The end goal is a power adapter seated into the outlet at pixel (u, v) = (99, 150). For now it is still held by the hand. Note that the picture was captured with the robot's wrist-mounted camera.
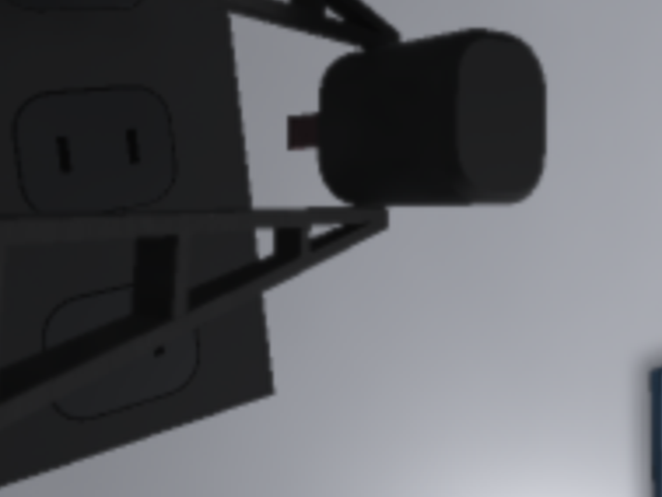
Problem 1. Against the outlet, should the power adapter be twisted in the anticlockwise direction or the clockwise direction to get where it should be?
anticlockwise

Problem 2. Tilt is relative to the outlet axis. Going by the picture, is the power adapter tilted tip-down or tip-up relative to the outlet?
tip-down

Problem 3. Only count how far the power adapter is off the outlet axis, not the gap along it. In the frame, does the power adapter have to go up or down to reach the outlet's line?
It has to go down in the frame.

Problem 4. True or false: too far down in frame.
False

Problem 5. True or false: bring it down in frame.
True

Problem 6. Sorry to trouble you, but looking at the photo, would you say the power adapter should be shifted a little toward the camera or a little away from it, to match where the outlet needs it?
toward

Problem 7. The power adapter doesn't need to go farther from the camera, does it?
No, it doesn't.

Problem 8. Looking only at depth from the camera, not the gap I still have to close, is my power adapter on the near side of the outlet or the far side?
It's on the far side.
